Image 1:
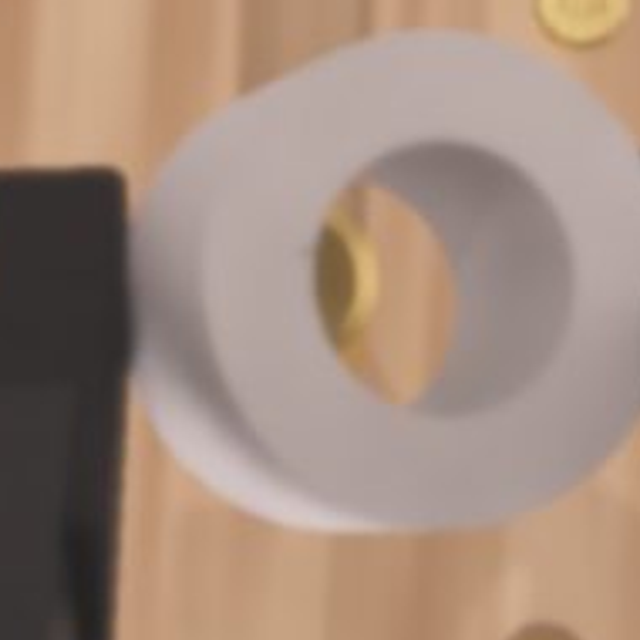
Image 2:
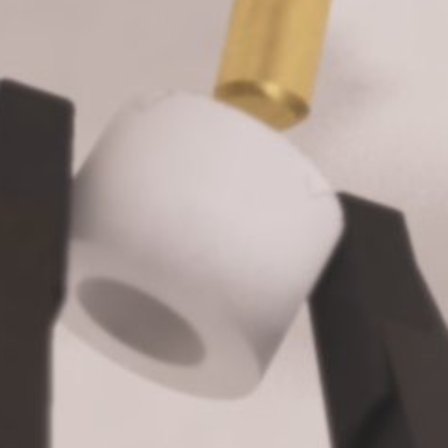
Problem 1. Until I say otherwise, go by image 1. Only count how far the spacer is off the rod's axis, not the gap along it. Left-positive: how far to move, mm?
2.5 mm

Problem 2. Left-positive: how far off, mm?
-2.5 mm

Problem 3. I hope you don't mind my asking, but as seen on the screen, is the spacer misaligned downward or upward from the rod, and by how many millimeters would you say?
Downward, 2.0 mm

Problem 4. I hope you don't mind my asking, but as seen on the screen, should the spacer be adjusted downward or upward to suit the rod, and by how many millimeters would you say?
Upward, 2.0 mm

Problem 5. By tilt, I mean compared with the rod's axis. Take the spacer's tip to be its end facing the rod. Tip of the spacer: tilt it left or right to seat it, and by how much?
Right by 17°
